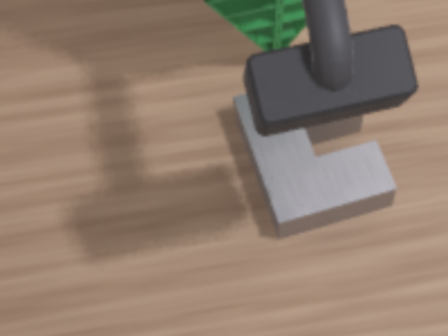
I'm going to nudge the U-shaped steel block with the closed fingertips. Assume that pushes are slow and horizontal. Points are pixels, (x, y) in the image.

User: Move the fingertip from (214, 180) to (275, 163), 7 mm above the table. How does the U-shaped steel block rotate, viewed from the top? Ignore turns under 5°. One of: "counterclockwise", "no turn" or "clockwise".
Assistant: no turn
